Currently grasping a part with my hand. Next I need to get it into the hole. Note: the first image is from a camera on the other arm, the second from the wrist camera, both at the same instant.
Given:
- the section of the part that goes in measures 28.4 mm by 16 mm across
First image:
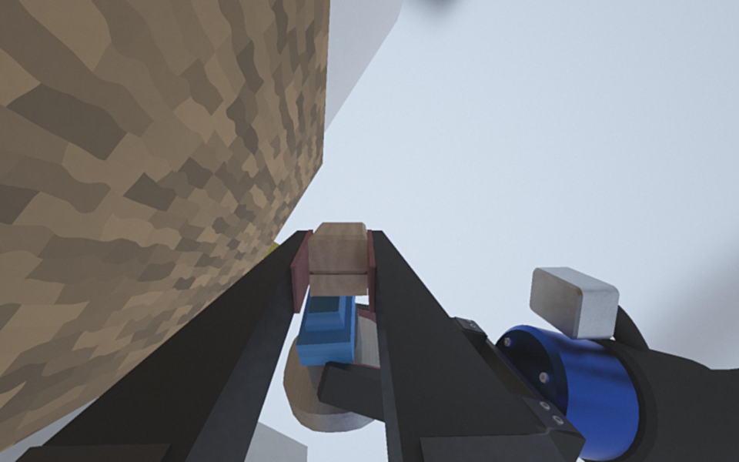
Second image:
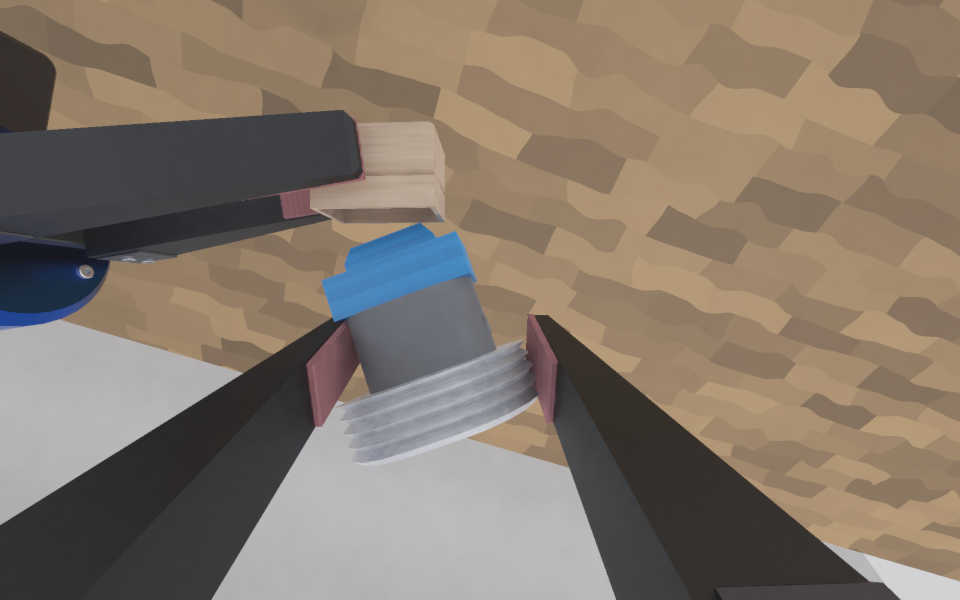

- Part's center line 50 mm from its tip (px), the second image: [441, 390]
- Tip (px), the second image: [391, 240]
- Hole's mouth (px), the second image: [383, 216]
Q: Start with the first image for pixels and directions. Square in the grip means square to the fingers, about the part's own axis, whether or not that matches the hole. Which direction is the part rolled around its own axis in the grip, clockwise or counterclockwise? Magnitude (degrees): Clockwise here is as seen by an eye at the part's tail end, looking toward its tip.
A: Counterclockwise, 7.0 degrees
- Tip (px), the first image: [325, 293]
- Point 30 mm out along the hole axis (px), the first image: [342, 342]
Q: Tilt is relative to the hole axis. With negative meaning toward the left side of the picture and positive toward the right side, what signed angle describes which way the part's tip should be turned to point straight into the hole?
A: +6.5°
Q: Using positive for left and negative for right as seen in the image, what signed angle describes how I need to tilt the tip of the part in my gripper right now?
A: -6.5°
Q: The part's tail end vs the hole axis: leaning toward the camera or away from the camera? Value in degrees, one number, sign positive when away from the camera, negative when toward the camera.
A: 19.0
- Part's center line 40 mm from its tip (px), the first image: [336, 352]
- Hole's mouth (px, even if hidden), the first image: [341, 280]
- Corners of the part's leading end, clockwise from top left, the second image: [350, 248], [419, 222], [428, 232], [365, 256]
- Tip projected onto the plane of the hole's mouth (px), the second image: [391, 220]
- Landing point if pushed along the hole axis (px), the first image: [325, 280]
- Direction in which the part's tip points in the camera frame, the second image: [-0.33, -0.94, 0.10]
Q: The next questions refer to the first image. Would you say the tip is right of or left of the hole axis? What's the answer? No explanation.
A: Left
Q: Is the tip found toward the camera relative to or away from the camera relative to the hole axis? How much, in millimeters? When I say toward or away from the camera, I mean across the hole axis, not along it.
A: Away, 1.1 mm
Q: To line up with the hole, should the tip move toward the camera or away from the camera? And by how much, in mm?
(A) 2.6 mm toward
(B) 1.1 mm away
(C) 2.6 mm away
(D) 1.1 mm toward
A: D
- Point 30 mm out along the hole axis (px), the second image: [383, 315]
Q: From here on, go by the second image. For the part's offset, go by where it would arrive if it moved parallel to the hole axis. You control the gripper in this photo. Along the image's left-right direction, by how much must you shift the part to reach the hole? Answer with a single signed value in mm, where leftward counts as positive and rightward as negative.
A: +2.3 mm
